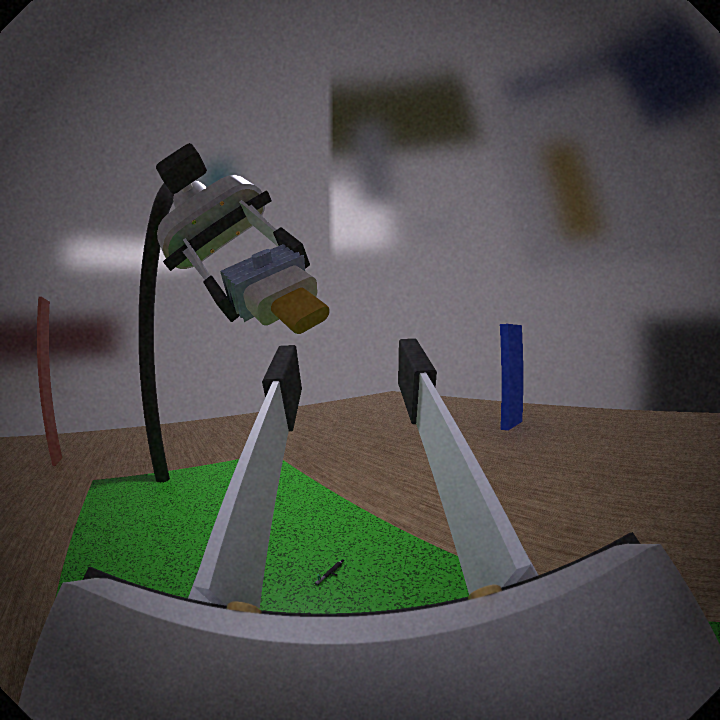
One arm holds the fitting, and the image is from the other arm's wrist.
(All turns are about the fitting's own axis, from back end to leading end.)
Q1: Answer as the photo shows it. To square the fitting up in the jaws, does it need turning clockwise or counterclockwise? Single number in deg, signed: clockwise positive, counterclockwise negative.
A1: -16
